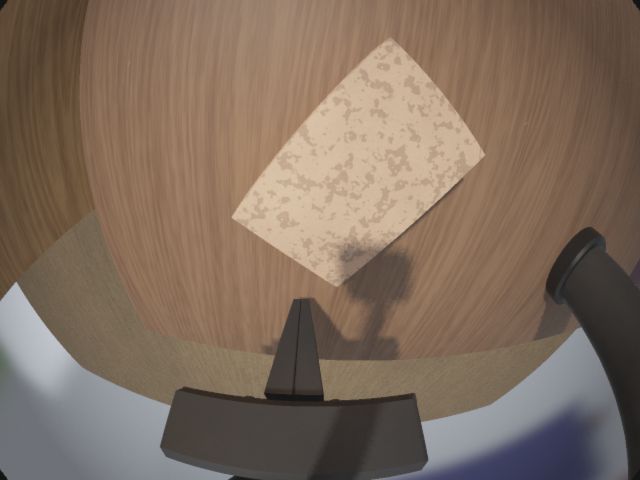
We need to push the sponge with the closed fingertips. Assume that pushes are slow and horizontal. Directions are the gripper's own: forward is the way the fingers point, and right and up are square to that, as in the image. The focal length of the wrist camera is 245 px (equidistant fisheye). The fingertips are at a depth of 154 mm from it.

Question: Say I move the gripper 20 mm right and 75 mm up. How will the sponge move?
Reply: It slides along with almost no turn.

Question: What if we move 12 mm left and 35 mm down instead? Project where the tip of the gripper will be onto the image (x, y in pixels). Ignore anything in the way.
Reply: (287, 333)

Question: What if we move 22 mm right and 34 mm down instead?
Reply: (333, 332)

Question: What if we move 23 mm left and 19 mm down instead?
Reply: (270, 319)
